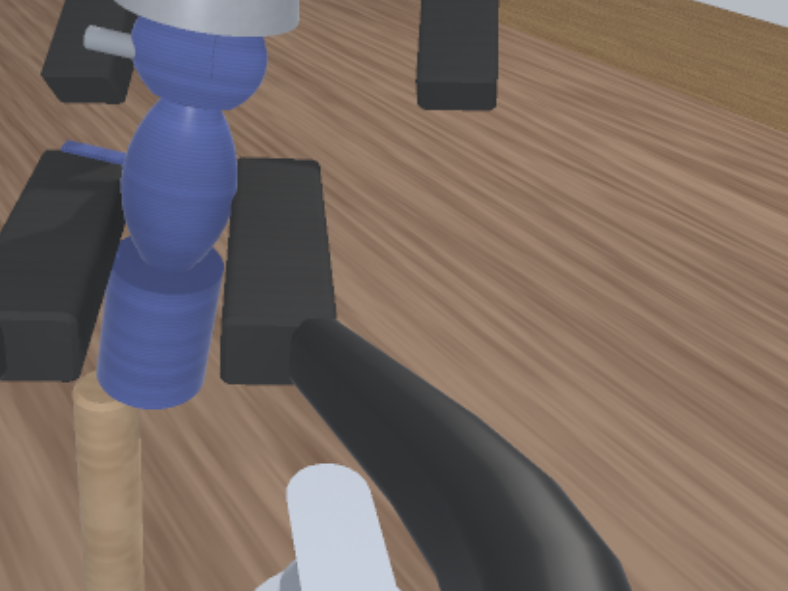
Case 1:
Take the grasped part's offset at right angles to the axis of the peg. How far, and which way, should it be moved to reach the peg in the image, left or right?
5.2 mm left
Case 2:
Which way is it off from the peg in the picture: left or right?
Right
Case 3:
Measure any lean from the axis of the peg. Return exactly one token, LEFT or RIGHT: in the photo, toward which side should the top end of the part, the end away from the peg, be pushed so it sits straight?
LEFT
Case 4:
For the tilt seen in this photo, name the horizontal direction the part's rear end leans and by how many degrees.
Right, 7°
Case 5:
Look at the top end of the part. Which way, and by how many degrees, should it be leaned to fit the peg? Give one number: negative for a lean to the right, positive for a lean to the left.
+7°
